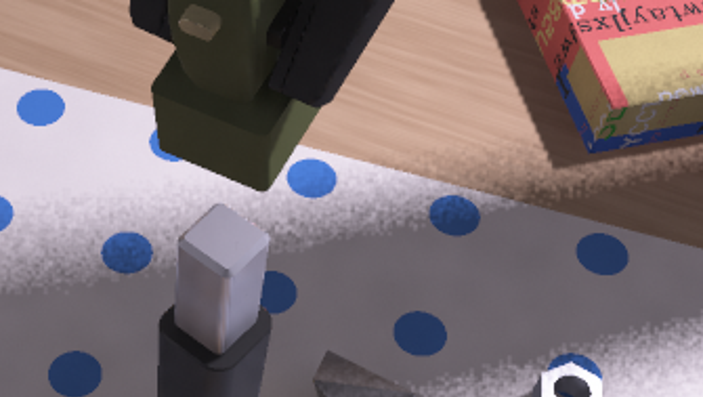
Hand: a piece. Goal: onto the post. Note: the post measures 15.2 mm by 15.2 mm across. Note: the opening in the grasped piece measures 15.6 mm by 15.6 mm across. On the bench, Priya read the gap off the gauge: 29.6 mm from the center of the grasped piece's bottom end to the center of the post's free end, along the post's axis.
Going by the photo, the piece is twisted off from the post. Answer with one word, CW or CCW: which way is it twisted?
CCW
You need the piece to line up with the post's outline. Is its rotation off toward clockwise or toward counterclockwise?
It's off toward counterclockwise.
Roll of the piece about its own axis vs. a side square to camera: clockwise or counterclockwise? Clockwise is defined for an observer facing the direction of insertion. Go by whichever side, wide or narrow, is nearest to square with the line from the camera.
clockwise
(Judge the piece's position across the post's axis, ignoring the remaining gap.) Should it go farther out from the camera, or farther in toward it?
Farther in toward the camera, 1 mm.
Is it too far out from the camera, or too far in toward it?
Too far out from the camera, 1 mm.
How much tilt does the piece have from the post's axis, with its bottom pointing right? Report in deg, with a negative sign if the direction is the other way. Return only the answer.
5
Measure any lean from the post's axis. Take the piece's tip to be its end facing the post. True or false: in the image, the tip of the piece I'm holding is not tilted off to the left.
True
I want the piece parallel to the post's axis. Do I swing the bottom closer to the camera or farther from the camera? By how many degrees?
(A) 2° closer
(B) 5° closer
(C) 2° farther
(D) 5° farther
B
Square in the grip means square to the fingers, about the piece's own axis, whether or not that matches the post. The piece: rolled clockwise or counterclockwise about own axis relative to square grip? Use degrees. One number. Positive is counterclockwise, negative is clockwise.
0
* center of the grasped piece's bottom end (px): x=241, y=124
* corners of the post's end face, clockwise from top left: x=182, y=237, x=220, y=202, x=265, y=233, x=228, y=269
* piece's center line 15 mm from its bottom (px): x=239, y=64
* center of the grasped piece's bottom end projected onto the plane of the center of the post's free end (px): x=229, y=231
